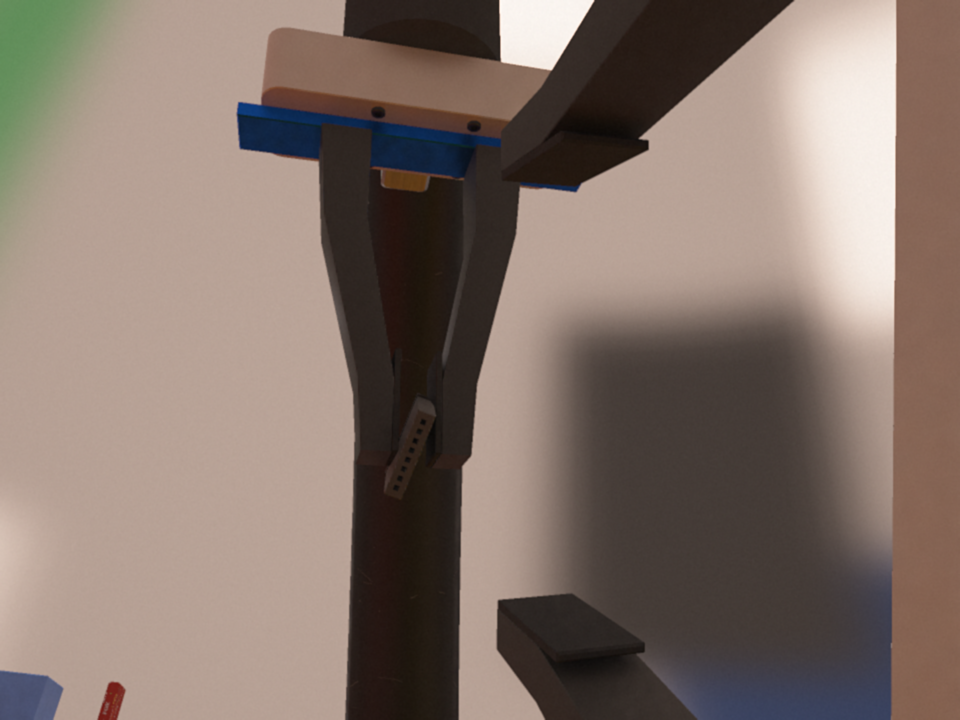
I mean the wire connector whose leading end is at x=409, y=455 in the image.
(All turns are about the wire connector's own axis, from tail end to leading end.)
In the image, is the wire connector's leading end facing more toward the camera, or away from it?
Toward
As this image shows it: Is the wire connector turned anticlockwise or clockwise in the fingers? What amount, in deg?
Clockwise, 16.9°
